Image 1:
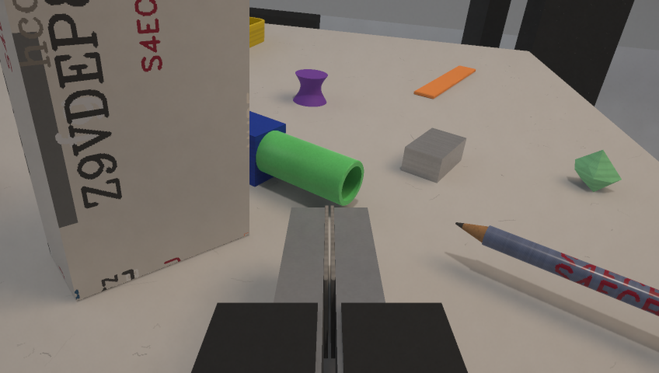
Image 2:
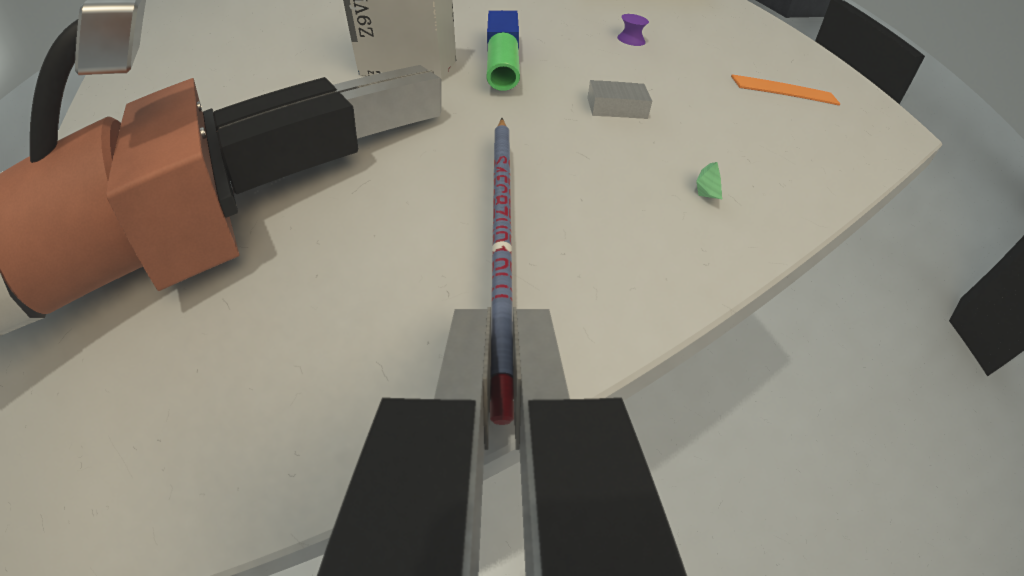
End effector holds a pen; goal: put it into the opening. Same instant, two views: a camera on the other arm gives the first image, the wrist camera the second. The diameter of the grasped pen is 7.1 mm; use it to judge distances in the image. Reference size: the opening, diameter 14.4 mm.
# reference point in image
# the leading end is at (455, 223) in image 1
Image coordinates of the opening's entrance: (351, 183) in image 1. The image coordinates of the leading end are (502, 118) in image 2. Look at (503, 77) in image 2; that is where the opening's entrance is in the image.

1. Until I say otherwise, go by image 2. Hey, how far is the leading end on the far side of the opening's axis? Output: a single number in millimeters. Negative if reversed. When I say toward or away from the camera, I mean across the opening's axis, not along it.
-1.2

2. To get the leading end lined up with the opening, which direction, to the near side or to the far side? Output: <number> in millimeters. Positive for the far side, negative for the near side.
1.2

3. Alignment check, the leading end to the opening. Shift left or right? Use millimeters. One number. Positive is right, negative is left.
0.7

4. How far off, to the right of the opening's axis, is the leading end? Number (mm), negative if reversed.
-0.7
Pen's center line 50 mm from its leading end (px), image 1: (615, 285)
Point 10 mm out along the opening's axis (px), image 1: (374, 192)
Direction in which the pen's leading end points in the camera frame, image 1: [-0.82, -0.34, 0.46]
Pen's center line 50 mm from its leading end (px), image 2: (502, 187)
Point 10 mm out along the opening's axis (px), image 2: (503, 86)
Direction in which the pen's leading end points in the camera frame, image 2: [0.00, -0.83, 0.56]
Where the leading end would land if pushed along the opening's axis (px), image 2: (502, 75)
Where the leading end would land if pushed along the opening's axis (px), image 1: (351, 181)

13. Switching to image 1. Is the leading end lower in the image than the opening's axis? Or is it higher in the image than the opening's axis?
Higher
